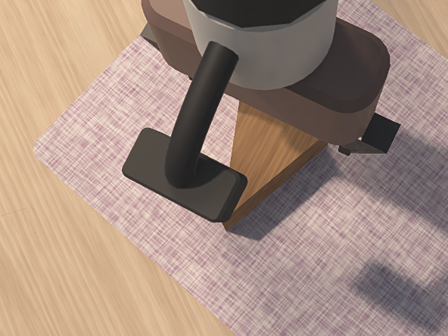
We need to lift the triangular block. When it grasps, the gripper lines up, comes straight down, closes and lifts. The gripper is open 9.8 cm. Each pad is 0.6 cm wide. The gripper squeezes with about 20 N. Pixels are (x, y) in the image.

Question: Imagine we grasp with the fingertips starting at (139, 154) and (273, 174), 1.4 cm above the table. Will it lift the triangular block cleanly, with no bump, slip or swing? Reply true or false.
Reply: false
